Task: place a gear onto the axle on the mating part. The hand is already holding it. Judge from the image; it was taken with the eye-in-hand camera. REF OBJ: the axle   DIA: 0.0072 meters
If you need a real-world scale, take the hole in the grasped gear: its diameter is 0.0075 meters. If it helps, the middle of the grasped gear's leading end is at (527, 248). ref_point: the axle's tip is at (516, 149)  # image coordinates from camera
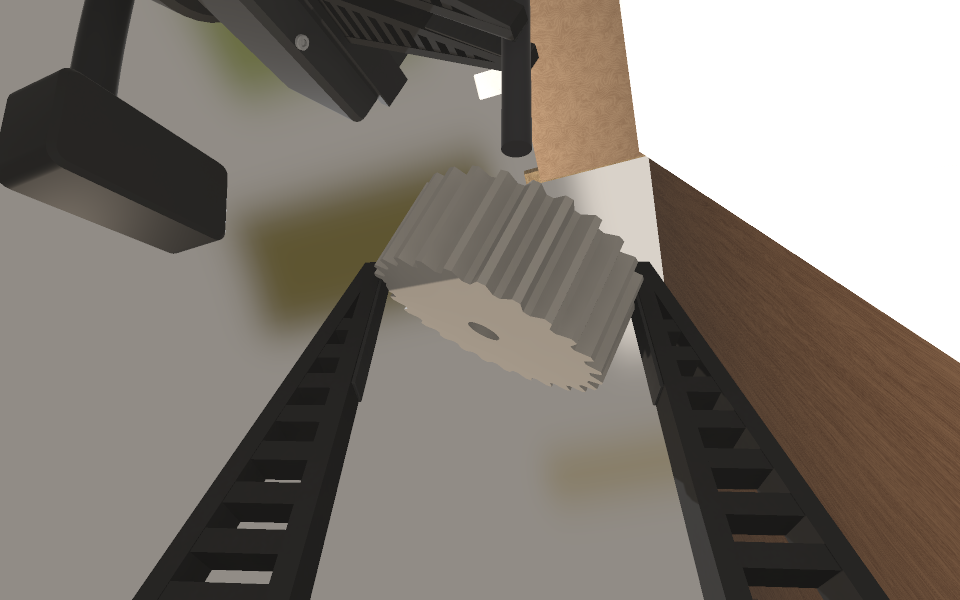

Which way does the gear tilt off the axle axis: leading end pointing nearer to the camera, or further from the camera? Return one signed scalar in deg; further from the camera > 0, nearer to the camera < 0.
7.0

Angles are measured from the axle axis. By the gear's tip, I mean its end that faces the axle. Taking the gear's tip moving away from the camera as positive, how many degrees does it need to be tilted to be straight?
-7.0°

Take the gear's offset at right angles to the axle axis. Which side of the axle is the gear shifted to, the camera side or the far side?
The far side, 3.6 mm.

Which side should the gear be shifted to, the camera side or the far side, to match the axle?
The camera side, 3.6 mm.

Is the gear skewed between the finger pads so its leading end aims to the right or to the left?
right

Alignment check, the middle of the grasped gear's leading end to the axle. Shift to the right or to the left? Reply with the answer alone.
left

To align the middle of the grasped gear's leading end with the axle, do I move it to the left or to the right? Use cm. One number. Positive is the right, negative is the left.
-0.23

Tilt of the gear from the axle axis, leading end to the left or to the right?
right

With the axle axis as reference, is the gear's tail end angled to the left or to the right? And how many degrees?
left, 25.7°
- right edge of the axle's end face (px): (532, 148)
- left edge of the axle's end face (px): (501, 149)
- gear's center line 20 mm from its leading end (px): (487, 324)
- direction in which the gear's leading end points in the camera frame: [0.46, -0.84, 0.30]
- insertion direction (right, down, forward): [0.02, -0.97, 0.25]
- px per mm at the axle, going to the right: 4.3
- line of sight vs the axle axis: 58.2°
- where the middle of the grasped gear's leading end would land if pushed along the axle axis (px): (526, 157)
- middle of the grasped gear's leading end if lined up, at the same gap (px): (516, 243)
